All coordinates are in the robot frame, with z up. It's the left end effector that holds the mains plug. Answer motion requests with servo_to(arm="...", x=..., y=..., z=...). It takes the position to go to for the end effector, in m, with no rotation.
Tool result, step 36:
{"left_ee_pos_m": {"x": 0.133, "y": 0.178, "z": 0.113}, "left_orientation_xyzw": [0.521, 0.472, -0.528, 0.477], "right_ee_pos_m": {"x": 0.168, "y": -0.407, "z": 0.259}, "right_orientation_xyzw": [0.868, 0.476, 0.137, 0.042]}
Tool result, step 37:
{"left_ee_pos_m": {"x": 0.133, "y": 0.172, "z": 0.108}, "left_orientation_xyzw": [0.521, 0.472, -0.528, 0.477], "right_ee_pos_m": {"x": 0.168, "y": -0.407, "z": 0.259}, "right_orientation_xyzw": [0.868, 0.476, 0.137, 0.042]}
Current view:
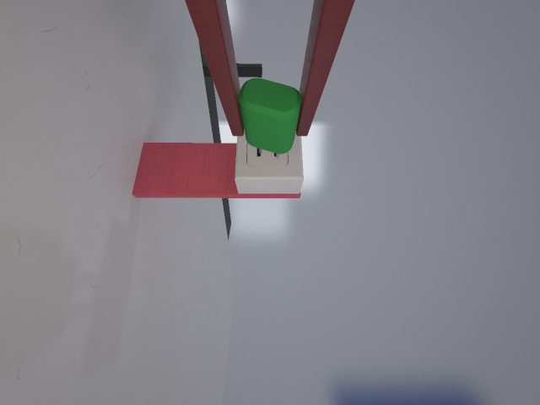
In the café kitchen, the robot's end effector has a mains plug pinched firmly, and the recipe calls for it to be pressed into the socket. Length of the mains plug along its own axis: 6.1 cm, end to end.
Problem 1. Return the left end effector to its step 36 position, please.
servo_to(arm="left", x=0.133, y=0.178, z=0.113)
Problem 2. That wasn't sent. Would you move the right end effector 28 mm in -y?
servo_to(arm="right", x=0.168, y=-0.435, z=0.259)
